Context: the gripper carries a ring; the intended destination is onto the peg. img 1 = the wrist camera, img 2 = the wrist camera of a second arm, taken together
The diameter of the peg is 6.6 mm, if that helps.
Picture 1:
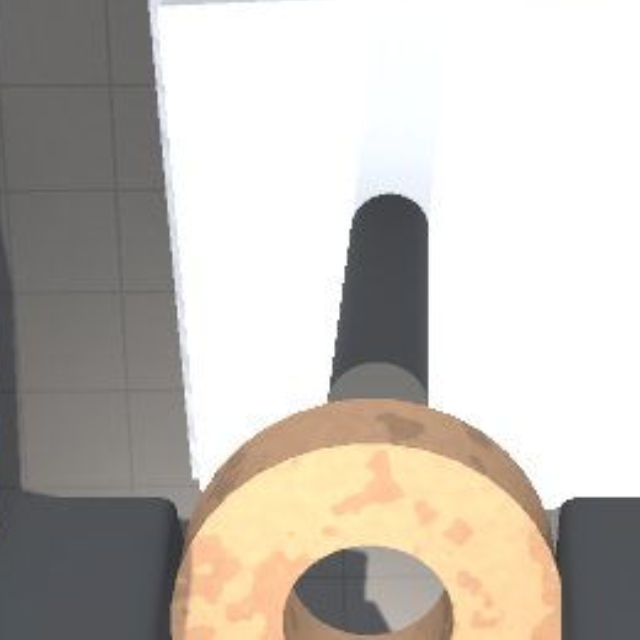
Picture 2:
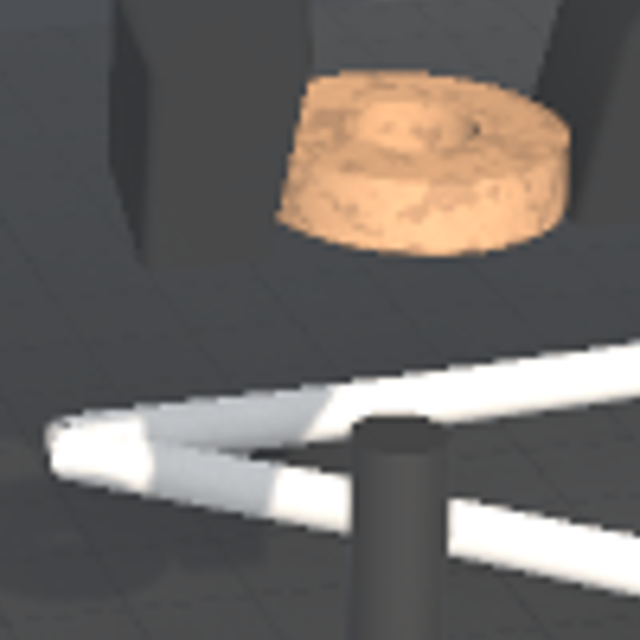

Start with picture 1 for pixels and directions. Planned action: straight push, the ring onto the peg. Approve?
Yes. It's lined up and straight, so push it straight on.
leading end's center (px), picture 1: (369, 564)
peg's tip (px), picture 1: (377, 409)
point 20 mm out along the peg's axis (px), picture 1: (364, 605)
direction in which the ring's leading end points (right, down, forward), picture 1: [-0.04, -0.22, 0.97]
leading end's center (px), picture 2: (406, 197)
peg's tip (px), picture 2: (400, 433)
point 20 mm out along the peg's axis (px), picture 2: (404, 141)
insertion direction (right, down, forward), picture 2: [0.02, 0.98, 0.22]
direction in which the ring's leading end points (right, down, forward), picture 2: [0.00, 0.98, 0.21]
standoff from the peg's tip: 16.3 mm
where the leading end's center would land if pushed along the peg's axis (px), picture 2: (402, 434)
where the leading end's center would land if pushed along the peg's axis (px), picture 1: (379, 411)
